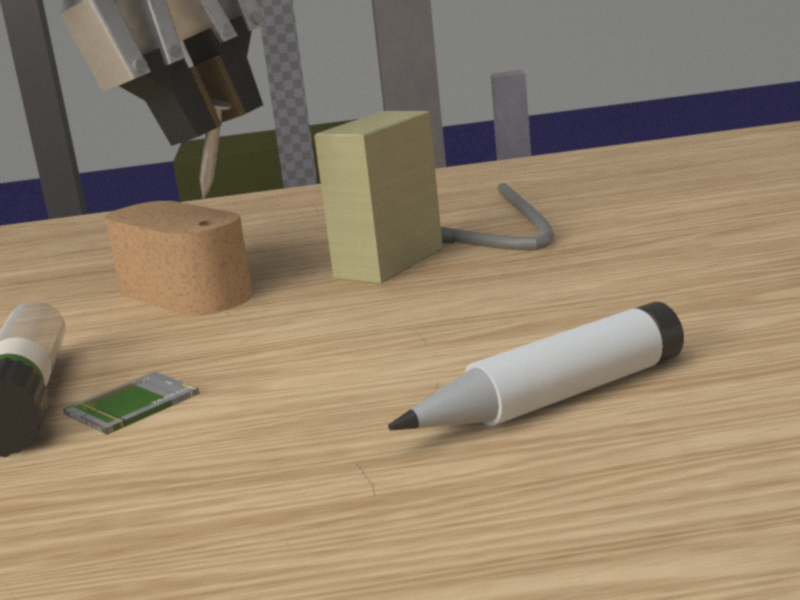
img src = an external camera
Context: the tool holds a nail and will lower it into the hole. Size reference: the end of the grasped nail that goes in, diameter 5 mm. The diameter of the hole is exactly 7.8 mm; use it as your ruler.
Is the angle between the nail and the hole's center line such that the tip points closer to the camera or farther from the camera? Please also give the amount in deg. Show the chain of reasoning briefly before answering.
If it were straight, the nail would be seen about 78° from end-on
It's seen about 72° from end-on
Its top leans 78 - 72 = 6° closer to the camera, so its tip points farther from the camera
Answer: 6° farther
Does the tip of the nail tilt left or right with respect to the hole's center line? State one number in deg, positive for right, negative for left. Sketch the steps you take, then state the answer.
Tip at (203, 198)
30 mm back along its center line: (214, 118)
If it were straight, that would be at (189, 116)
The difference has a component of 24.0 px right
At about 2.86 px/mm, that's 24.0 / 2.86 = 8.4 mm
Its top leans asin(8.4 / 30) = 16° that way, so its tip points left
Answer: -16
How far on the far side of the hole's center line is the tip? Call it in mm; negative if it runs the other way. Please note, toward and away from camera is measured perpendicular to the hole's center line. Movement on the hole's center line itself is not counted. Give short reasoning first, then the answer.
Tip at (203, 198), hole at (209, 222)
Gap along the axis ≈ 8.6 mm
Pushed straight in, it lands at (207, 221)
Its miss has a component of 1.1 px farther from the camera
Scale that way ≈ 0.65 px/mm
Offset = 1.1 / 0.65 = 1.7 mm
Answer: 1.7
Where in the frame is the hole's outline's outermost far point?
(208, 220)
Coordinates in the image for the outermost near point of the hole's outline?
(209, 225)
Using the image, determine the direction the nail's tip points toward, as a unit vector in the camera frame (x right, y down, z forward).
[-0.19, 0.91, 0.36]
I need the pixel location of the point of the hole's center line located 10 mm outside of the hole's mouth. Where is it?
(204, 195)
